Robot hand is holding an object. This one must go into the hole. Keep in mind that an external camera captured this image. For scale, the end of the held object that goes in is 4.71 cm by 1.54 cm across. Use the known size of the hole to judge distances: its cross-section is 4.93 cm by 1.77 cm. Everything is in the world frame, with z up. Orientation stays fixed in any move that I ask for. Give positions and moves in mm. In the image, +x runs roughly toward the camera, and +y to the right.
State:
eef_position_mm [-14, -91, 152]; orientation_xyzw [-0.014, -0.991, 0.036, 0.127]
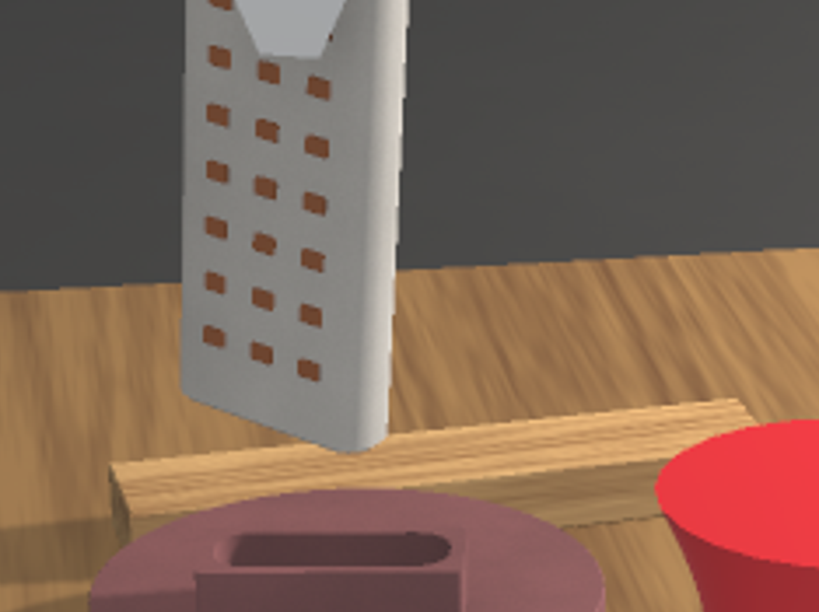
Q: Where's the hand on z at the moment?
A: 152
